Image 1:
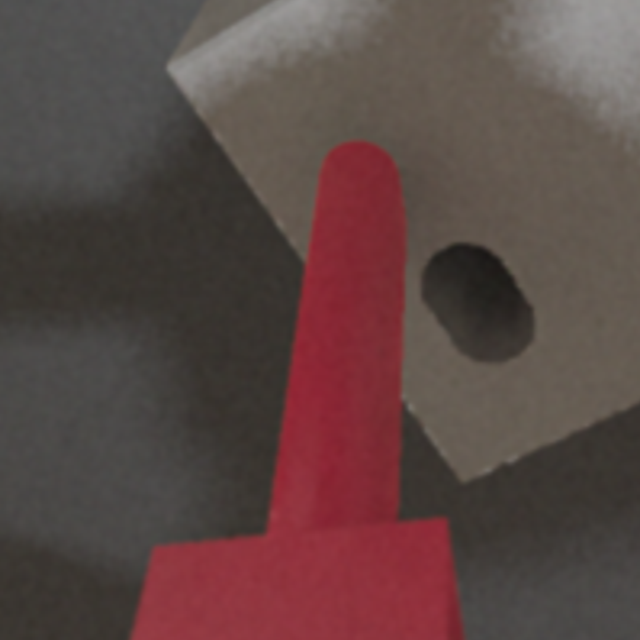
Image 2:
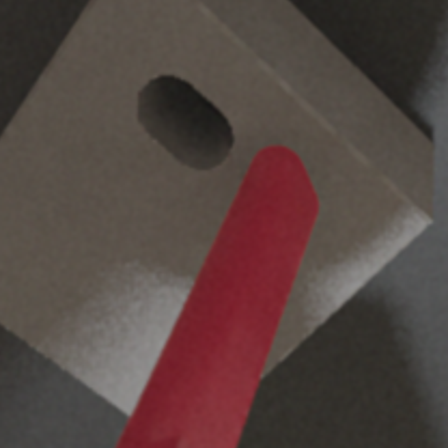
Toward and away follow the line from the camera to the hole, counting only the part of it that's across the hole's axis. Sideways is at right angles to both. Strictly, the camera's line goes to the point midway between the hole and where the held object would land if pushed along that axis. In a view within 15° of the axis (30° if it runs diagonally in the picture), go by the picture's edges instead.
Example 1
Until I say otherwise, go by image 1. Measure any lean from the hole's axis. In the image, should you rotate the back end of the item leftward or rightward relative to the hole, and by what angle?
Leftward, 5°
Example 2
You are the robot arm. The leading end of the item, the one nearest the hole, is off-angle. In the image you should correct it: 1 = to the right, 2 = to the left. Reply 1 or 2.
1
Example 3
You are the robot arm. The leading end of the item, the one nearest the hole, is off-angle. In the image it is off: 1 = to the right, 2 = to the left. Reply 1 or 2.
2
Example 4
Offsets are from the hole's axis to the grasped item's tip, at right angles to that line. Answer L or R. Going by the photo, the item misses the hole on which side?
L
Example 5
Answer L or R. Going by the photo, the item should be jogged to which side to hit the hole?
R
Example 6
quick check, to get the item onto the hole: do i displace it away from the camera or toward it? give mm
away from the camera, 8 mm
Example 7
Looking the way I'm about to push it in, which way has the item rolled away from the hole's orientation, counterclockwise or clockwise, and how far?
Clockwise, 25°.
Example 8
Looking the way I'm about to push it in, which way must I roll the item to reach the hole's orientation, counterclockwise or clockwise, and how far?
Counterclockwise, 25°.
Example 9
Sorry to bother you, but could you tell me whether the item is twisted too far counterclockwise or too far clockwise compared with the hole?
Clockwise
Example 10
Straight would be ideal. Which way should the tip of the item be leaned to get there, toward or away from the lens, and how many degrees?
Toward the lens, 2°
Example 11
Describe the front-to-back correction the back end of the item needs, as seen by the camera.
Leaning away from the camera
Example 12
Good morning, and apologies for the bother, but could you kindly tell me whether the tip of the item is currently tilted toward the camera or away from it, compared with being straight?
Away
